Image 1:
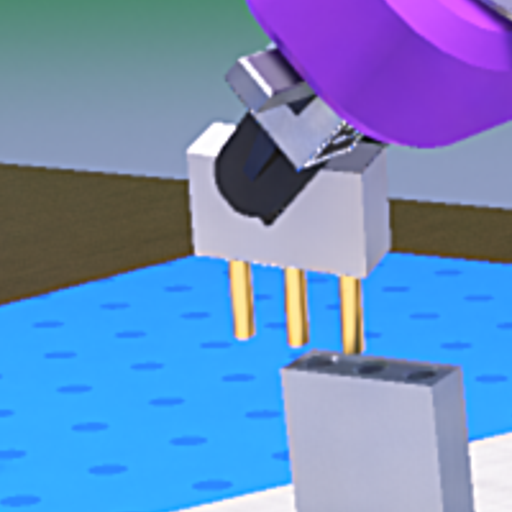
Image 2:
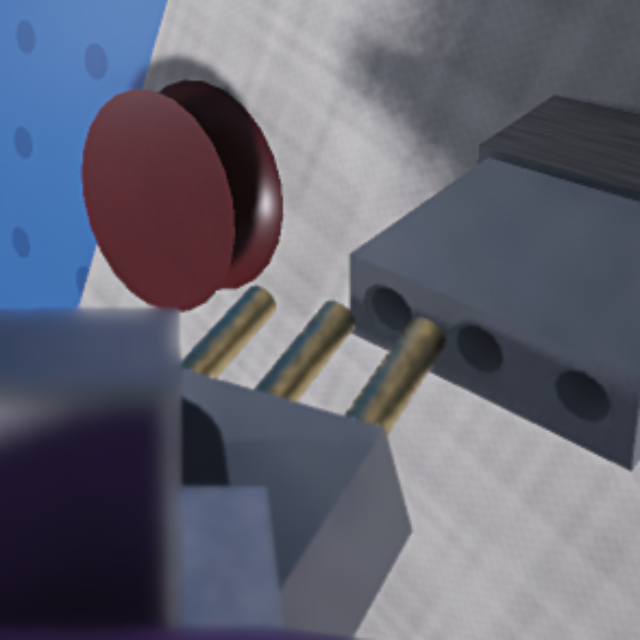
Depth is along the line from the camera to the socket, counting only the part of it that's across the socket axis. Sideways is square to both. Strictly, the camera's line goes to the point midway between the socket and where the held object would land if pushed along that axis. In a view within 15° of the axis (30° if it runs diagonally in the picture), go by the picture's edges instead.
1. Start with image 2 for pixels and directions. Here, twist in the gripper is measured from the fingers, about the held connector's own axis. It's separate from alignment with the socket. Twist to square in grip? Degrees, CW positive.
+11°

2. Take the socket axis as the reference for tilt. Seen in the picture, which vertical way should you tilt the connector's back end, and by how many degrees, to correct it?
Up, 11°

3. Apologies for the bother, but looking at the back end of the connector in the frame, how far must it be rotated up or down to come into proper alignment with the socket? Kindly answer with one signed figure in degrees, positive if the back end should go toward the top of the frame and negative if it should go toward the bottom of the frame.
+11°

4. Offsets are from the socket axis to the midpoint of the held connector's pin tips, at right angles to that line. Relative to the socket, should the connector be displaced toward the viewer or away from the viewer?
Toward the viewer

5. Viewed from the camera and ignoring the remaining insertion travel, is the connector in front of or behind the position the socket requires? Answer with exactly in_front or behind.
behind

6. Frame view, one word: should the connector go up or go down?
down

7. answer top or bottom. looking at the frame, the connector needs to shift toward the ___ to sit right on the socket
bottom

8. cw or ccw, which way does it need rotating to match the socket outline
cw

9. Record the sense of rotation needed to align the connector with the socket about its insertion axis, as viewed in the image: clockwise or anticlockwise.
clockwise
